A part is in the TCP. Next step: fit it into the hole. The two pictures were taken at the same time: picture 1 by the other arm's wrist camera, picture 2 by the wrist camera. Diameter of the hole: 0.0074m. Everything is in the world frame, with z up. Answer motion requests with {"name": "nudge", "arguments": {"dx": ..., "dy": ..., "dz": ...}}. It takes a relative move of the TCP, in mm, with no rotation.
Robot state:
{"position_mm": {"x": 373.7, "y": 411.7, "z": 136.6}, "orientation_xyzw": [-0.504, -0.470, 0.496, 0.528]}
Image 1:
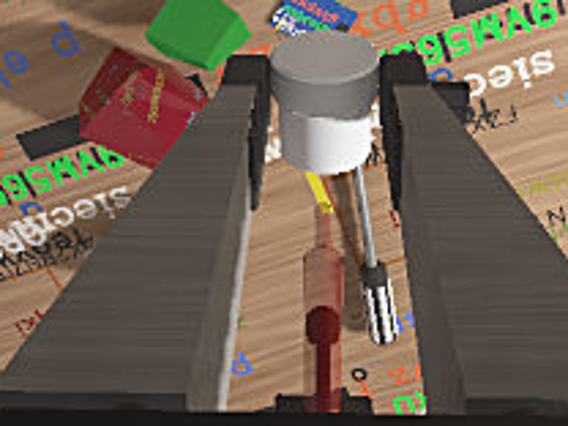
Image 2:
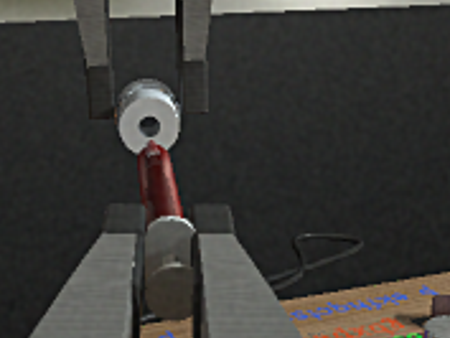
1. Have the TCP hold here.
{"name": "nudge", "arguments": {"dx": 0.0, "dy": 0.0, "dz": 0.0}}
